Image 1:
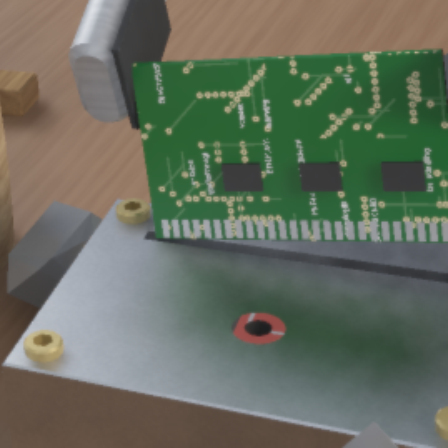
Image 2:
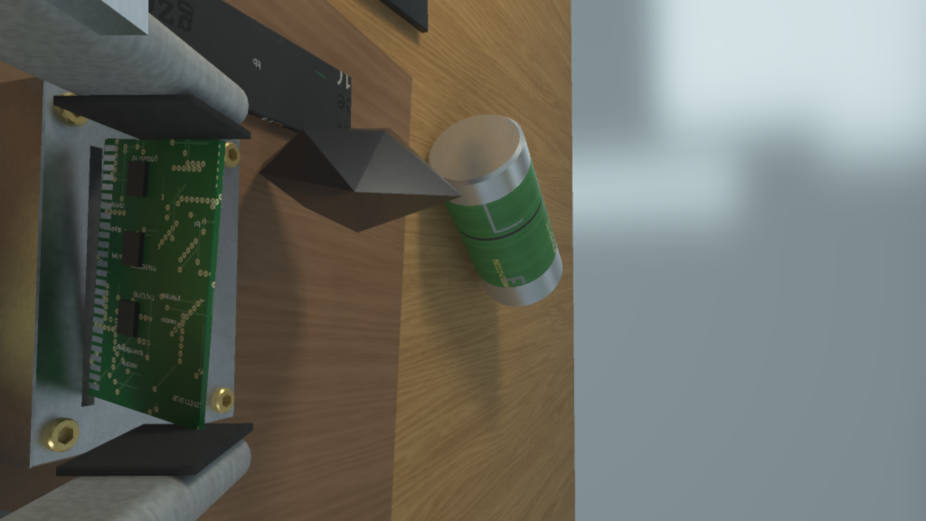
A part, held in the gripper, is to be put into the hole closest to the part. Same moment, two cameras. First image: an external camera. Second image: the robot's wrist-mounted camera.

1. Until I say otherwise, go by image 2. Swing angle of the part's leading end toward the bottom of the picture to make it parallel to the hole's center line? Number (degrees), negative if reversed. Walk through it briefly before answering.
Leading end at (99, 267)
30 mm back along its center line: (194, 284)
If it were straight, that would be at (210, 266)
The difference has a component of 17.4 px toward the bottom of the picture
At about 5.22 px/mm, that's 17.4 / 5.22 = 3.3 mm
Its back end leans asin(3.3 / 30) = 6° that way, so its leading end points toward the top of the picture
Answer: 6

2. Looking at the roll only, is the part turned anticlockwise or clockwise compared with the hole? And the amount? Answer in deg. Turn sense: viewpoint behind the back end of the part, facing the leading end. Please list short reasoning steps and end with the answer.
Across its leading end, its midline runs from (91, 390) to (107, 142)
Matched to the hole, that would run from (85, 391) to (113, 143)
So it's rolled about 3° anticlockwise
Answer: Anticlockwise, 3°

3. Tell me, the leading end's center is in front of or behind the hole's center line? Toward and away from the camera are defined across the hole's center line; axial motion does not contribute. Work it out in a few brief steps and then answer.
Image 2: leading end at (99, 267), hole at (92, 275)
Image 1: leading end at (301, 239), hole at (291, 255)
Let g be the gap along the axis, d the offset away from image 2's camera, and s the offset downward in image 2
s ≈ -1.6 mm
In image 2 it looks 1.3 mm out along the axis: 0.62 g + 0.78 d + 0.01 s = 1.3
In image 1 it looks 3.0 mm out along the axis: 0.84 g - 0.53 d + 0.11 s = 3.0
Solving: g = 3.2 mm, d = -0.9 mm
Answer: In front

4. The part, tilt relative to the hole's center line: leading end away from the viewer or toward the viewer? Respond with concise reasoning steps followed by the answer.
Leading end at (99, 267)
30 mm back along its center line: (194, 284)
If it were straight, that would be at (210, 266)
The difference has a component of 14.3 px toward the viewer
At about 3.87 px/mm, that's 14.3 / 3.87 = 3.7 mm
Its back end leans asin(3.7 / 30) = 7° that way, so its leading end points away from the viewer
Answer: Away
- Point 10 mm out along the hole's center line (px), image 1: (290, 208)
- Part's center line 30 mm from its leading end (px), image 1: (282, 82)
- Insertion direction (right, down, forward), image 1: [0.13, 0.91, 0.39]
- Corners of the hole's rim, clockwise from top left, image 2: (90, 145), (102, 148), (94, 404), (81, 407)
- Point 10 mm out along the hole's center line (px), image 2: (126, 275)
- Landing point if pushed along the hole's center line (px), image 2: (88, 267)
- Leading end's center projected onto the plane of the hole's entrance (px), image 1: (301, 254)

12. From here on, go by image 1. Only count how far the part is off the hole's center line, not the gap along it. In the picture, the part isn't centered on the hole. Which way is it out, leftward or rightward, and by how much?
Rightward, 1.8 mm

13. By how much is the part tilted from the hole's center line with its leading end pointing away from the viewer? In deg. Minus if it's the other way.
-8

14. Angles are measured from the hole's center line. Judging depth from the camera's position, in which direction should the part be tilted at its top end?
Toward the camera's position
